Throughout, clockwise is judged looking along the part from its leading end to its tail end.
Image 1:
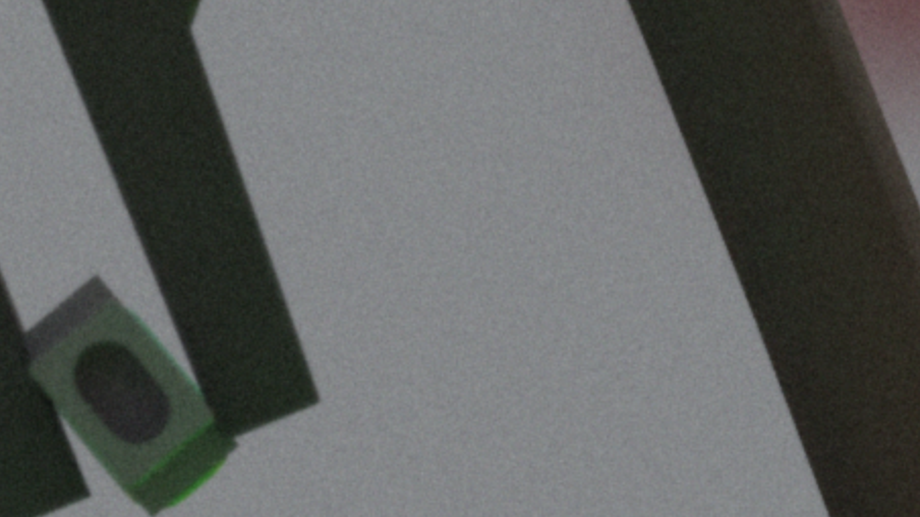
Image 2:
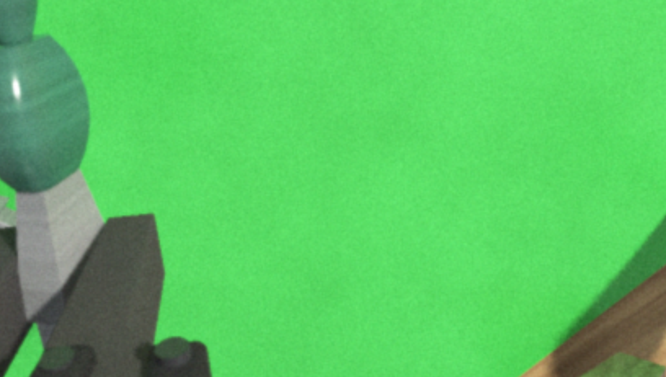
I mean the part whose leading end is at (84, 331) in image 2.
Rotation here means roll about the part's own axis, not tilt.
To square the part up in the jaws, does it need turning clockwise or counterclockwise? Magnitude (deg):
18° clockwise
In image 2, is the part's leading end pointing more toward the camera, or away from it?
away
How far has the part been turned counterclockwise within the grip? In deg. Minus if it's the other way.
18
